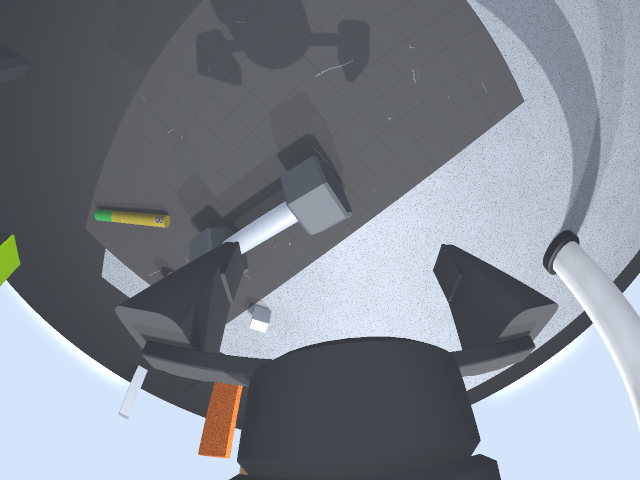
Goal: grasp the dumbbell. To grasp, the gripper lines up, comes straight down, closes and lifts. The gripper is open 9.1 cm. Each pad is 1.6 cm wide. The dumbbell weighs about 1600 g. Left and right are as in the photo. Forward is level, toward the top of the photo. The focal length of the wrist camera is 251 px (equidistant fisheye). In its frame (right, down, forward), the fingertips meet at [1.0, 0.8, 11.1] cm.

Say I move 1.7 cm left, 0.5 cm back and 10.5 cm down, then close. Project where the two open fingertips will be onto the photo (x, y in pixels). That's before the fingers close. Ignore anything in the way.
[258, 182] and [368, 183]

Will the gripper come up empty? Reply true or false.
true
